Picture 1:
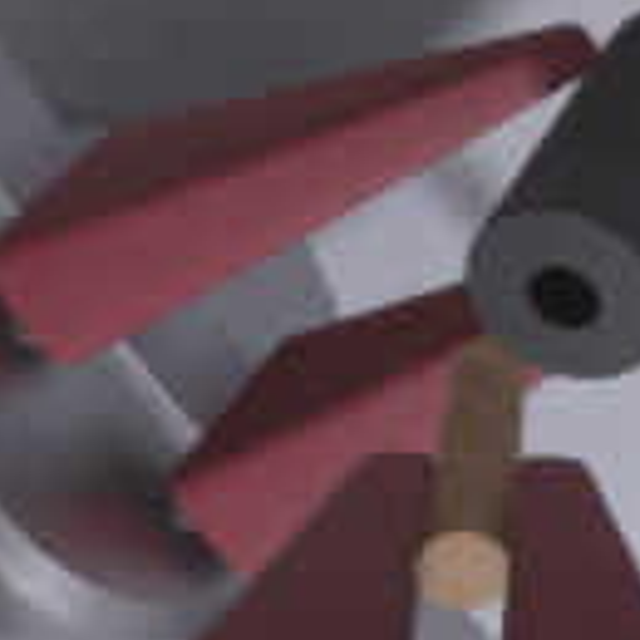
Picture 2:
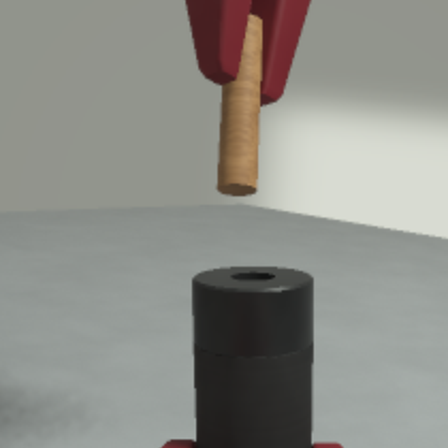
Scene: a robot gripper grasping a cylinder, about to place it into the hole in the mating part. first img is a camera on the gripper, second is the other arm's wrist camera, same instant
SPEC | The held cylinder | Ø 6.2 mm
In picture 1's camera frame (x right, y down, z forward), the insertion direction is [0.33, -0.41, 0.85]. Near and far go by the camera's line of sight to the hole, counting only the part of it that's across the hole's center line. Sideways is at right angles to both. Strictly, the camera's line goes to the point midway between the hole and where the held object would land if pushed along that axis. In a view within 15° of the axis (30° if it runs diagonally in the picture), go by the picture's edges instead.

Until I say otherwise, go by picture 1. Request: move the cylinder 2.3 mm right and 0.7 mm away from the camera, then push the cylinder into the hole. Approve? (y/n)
No. Tilt the cylinder's tail end 11 degrees left and 19 degrees away from the camera, pivoting on its tip. Then make that move, and guide it straight in.
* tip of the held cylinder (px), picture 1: (489, 371)
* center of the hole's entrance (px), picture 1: (563, 297)
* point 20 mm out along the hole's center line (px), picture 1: (482, 439)
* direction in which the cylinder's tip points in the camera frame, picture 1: [0.02, -0.22, 0.98]
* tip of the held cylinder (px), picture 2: (237, 190)
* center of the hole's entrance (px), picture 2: (252, 276)
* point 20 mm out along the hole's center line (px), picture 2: (252, 147)
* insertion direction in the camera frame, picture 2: [0.00, 0.99, 0.12]
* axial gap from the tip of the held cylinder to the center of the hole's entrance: 13.6 mm
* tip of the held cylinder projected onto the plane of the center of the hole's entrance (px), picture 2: (237, 277)
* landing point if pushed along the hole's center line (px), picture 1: (543, 279)
